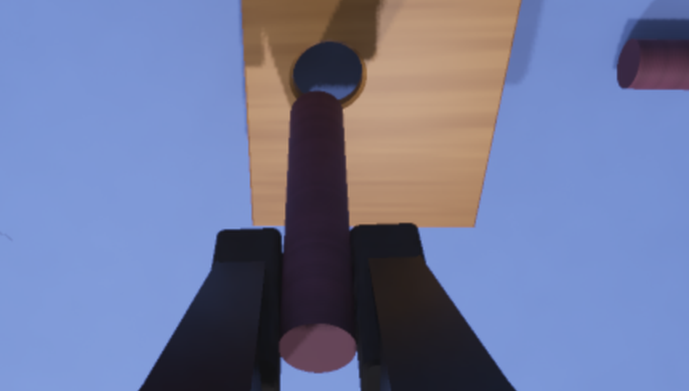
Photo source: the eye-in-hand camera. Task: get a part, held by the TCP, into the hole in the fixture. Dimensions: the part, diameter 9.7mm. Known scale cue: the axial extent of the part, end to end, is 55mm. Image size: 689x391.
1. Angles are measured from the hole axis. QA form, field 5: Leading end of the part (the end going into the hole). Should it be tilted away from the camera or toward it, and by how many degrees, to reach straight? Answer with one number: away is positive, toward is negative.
4°

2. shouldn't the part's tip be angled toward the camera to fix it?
no

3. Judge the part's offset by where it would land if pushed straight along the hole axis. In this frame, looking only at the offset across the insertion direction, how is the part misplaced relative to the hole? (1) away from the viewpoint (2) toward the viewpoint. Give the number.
1

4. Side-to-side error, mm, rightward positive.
-2 mm
